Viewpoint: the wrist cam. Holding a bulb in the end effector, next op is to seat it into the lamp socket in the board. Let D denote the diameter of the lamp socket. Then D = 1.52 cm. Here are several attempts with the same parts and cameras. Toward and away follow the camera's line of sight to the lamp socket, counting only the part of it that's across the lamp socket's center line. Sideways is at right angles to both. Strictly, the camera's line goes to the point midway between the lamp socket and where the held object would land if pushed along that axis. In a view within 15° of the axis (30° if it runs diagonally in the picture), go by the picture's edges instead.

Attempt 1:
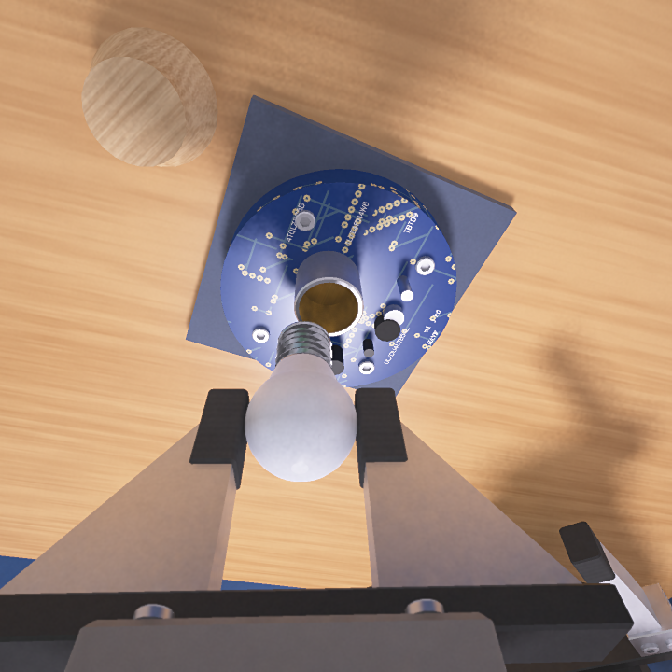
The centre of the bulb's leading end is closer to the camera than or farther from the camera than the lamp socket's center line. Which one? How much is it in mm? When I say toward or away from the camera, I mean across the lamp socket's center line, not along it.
Farther, 8.7 mm

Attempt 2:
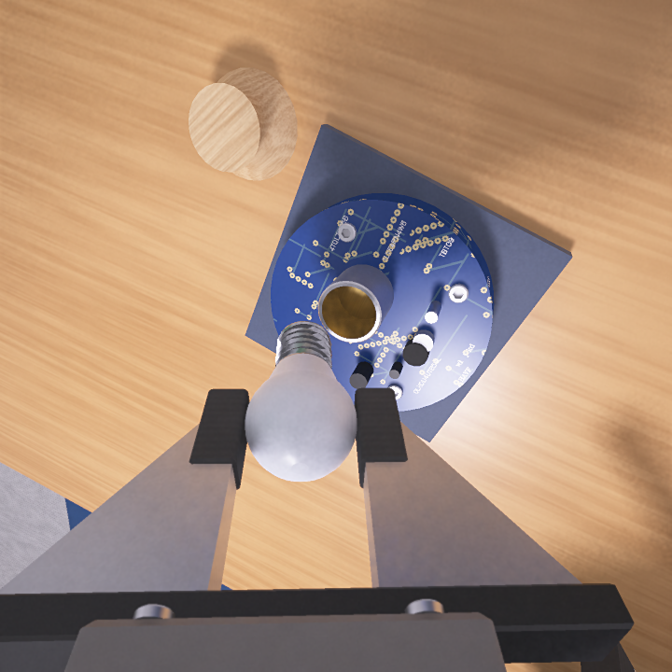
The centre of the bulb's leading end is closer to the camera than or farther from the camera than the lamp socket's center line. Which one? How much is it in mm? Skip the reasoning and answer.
Farther, 9.7 mm

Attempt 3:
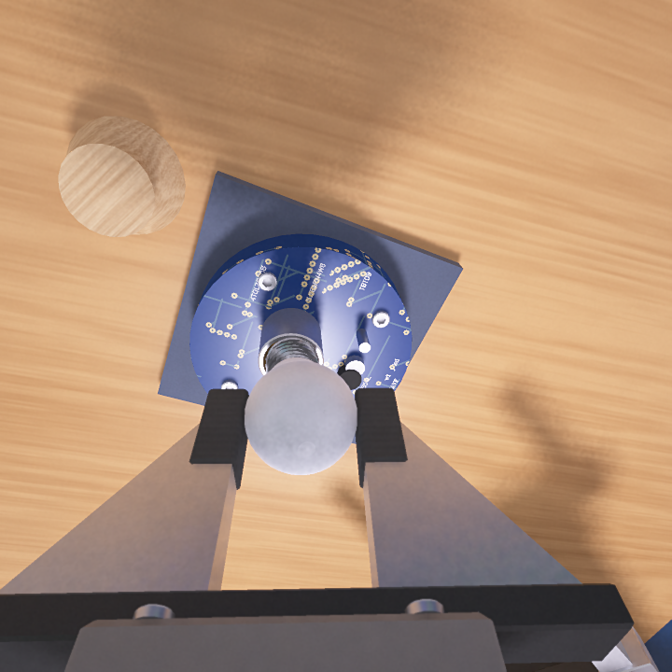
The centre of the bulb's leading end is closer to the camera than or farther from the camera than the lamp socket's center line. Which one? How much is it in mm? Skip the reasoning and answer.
Closer, 1.5 mm

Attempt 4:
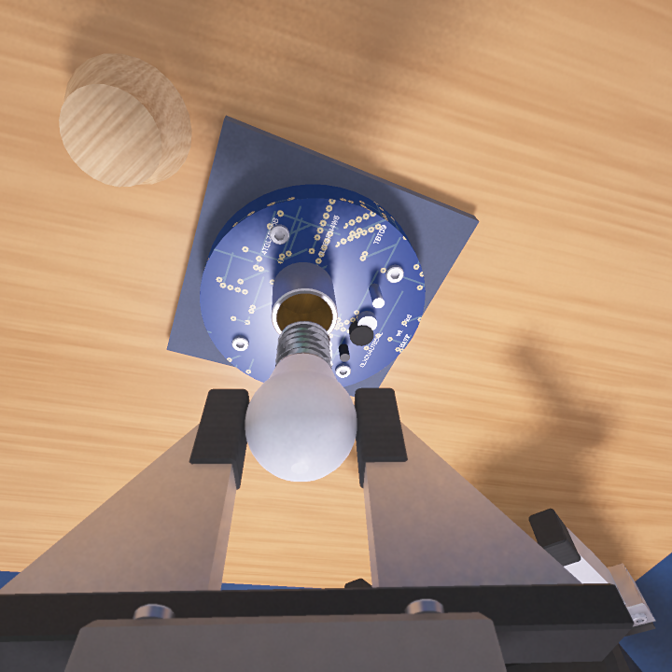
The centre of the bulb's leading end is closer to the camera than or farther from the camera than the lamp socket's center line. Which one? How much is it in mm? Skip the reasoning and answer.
Farther, 3.4 mm

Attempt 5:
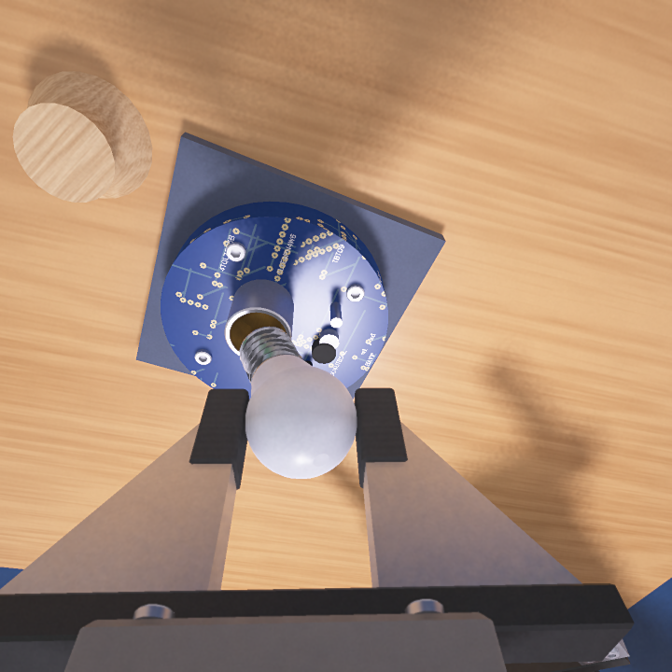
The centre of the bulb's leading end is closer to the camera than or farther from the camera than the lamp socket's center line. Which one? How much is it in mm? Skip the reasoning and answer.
Farther, 0.3 mm
